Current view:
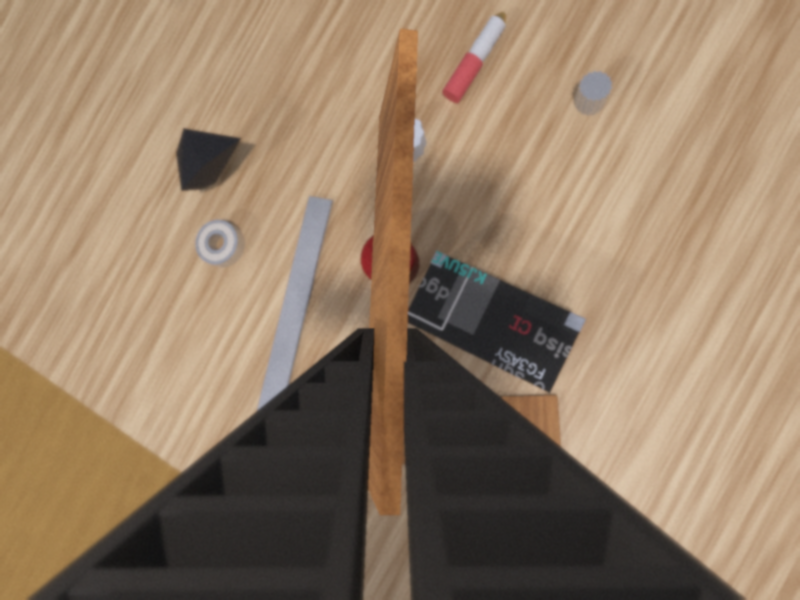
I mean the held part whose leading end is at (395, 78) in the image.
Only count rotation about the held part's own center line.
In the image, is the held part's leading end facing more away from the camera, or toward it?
away
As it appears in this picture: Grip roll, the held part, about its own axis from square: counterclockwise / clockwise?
clockwise
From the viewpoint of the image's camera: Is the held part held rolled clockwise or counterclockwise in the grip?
clockwise
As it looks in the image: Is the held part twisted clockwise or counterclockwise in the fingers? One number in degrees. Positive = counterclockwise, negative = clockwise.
-7
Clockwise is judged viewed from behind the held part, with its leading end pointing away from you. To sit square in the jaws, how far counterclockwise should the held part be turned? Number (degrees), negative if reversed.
7
